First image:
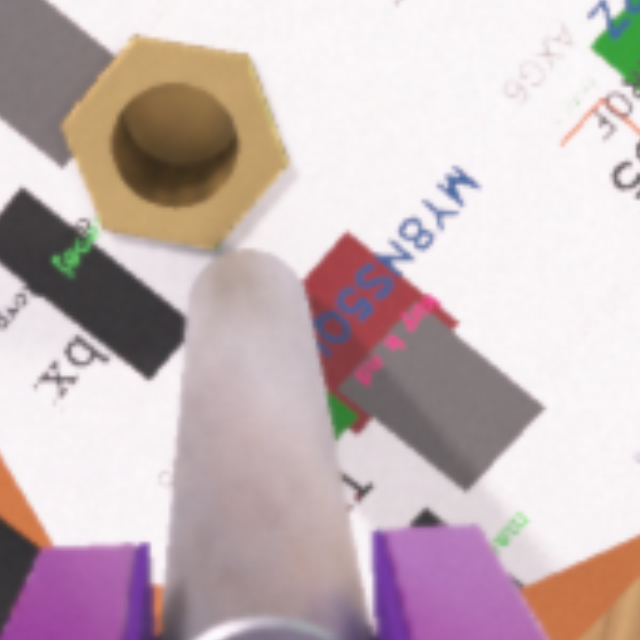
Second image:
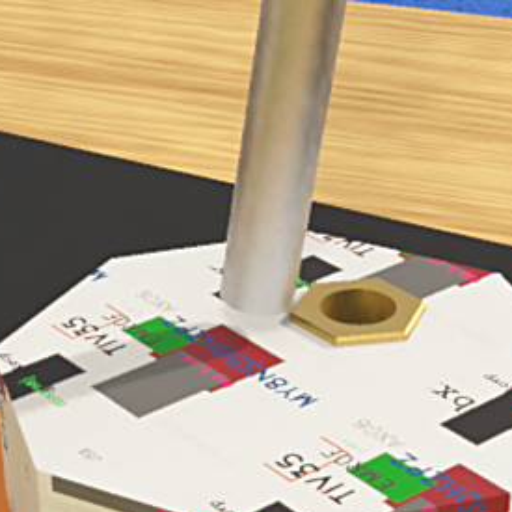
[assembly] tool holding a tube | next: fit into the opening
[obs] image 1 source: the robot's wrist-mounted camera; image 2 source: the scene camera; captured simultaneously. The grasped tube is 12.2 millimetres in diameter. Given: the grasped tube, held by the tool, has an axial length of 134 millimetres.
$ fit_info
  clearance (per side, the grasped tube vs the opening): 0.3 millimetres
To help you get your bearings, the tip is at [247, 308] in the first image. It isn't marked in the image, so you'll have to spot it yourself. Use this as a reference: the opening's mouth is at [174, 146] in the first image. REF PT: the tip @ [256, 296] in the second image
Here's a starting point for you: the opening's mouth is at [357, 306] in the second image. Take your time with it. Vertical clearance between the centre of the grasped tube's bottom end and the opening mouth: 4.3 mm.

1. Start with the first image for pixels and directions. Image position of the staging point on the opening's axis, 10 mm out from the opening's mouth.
[169, 171]
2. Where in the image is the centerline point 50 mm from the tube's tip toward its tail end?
[252, 407]
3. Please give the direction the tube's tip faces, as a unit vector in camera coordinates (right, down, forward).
[0.02, -0.24, 0.97]
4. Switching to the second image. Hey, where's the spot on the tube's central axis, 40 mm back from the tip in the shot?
[294, 63]
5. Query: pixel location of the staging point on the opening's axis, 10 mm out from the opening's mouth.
[360, 251]
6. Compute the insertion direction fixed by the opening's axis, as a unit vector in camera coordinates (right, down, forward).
[0.01, 0.82, 0.57]
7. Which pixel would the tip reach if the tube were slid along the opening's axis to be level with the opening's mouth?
[256, 319]
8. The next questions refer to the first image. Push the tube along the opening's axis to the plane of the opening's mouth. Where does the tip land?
[248, 296]
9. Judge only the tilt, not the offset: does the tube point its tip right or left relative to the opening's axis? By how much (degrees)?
left, 0.7°
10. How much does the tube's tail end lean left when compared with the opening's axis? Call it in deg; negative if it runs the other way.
-0.7
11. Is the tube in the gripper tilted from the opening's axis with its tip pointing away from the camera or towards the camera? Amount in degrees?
away, 8.6°
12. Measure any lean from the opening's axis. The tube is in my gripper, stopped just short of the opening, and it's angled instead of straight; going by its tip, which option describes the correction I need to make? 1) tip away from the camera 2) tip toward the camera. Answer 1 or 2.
2
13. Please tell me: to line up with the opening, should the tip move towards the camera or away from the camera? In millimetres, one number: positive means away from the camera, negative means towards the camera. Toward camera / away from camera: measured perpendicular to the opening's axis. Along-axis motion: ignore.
-14
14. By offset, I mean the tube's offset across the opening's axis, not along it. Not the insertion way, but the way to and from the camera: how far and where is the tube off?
14 mm too far from the camera
